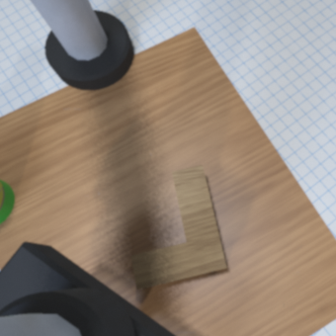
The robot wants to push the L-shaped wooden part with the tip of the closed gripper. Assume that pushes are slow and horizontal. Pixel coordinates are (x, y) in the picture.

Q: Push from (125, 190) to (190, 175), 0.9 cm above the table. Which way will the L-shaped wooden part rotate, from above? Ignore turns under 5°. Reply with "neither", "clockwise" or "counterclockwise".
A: clockwise
